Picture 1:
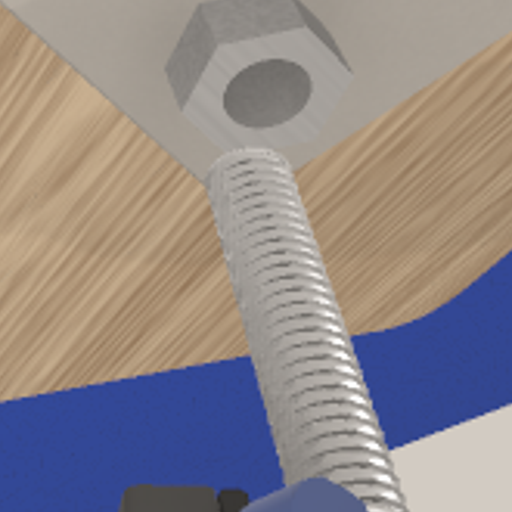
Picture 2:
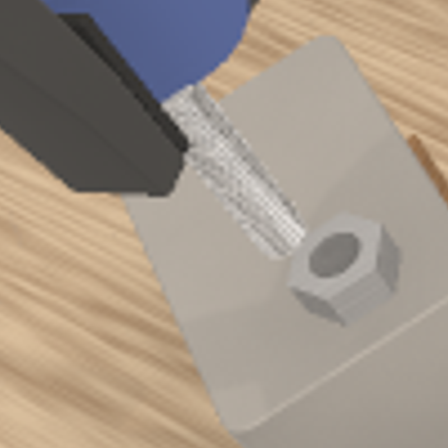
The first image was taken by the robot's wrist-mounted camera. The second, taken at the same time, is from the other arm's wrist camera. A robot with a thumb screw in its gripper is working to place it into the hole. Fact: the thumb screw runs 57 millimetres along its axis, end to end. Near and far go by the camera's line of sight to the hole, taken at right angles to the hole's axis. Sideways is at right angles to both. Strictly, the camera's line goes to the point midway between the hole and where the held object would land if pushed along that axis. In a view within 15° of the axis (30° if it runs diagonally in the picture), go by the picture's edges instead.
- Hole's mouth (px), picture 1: [267, 94]
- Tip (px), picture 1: [247, 175]
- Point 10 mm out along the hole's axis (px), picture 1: [300, 164]
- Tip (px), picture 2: [283, 236]
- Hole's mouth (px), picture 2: [334, 254]
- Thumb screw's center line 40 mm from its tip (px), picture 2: [145, 59]
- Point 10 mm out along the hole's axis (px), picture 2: [303, 213]
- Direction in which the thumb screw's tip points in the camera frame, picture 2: [0.32, 0.49, 0.81]
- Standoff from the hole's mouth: 11.6 mm
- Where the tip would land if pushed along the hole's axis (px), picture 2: [320, 284]
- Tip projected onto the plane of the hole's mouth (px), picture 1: [212, 93]

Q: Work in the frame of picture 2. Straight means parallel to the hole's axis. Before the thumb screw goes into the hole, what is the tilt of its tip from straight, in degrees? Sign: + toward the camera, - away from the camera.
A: -5°

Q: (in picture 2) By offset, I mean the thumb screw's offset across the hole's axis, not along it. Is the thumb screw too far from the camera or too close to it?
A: Too close to the camera, by 3.3 mm.

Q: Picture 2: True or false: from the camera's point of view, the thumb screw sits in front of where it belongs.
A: True

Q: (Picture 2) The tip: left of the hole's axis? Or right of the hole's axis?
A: Left

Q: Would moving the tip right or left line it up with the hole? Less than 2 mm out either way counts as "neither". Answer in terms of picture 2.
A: Right

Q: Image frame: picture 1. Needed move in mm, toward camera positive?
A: -2.8 mm

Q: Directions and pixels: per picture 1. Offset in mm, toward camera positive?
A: 2.8 mm
